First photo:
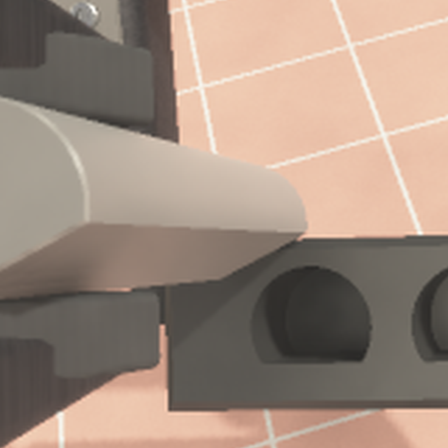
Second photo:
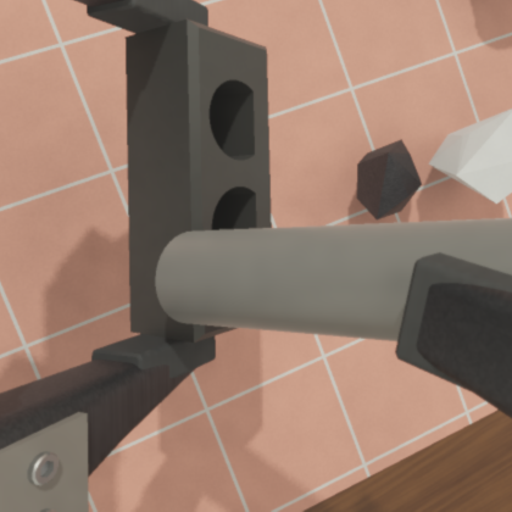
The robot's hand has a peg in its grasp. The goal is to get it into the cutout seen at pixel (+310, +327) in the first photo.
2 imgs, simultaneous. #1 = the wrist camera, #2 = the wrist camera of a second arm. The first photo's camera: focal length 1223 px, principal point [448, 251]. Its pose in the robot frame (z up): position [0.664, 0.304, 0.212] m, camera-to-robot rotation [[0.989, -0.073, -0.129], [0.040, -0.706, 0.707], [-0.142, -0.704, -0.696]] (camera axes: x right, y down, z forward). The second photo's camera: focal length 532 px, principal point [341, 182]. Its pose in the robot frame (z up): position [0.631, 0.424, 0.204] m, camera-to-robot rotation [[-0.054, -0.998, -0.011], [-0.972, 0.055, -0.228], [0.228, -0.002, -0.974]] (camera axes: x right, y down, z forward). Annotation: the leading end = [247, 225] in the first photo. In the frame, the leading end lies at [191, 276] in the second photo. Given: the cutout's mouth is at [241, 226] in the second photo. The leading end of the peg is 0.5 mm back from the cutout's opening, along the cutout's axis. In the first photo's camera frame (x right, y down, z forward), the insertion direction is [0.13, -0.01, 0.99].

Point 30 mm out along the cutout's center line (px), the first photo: [250, 344]
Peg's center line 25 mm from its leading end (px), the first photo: [196, 222]
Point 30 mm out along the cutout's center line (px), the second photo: [360, 227]
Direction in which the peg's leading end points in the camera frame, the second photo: [-0.85, 0.08, 0.52]
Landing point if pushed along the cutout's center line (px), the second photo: [189, 276]
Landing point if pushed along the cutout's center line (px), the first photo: [248, 225]
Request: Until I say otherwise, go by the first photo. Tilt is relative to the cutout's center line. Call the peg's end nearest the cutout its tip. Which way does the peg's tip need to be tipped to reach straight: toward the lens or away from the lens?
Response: Toward the lens, by 2°.
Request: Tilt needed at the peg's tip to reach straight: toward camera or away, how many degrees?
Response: Toward, 2°
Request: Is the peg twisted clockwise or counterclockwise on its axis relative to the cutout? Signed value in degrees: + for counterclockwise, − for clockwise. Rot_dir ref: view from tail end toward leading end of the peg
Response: 26
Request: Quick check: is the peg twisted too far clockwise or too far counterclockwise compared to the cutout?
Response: counterclockwise
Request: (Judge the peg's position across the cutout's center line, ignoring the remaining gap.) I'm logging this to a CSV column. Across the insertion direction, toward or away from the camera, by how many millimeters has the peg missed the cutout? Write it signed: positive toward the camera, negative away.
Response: -7.7
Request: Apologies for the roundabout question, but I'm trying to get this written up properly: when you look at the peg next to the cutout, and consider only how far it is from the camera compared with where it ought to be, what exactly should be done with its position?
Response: Move it closer to the camera
